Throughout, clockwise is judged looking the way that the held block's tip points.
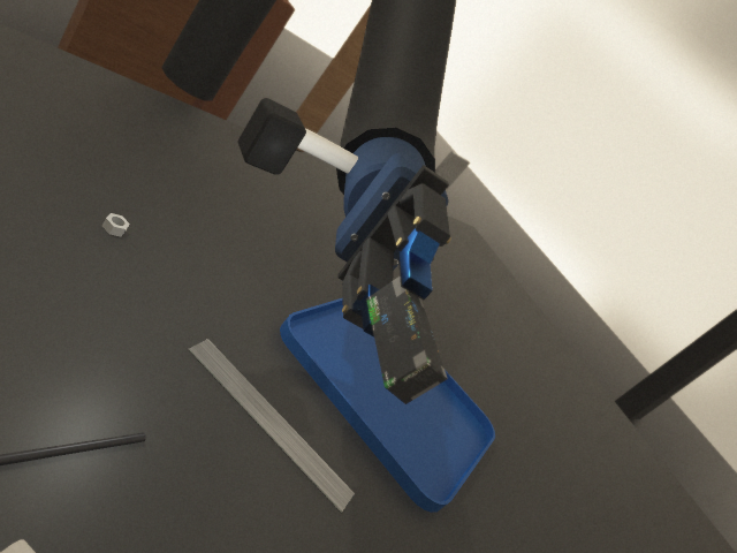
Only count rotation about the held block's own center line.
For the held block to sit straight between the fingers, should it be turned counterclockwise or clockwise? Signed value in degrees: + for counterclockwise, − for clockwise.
-17

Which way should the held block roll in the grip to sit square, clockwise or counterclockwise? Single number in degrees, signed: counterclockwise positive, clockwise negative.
-17
